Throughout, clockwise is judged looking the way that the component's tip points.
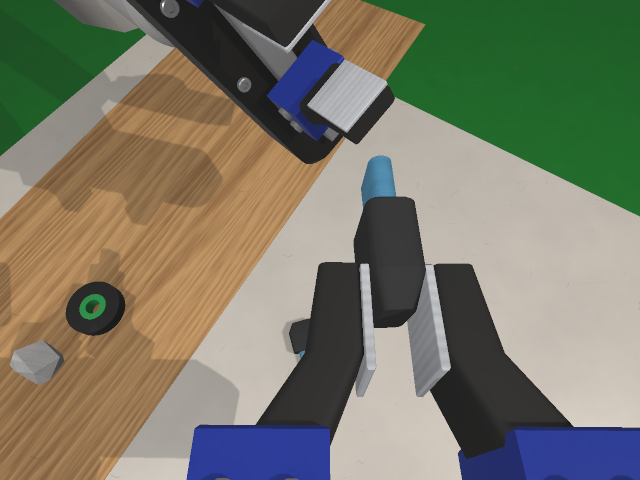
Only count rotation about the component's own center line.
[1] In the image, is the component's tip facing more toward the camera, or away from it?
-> Away
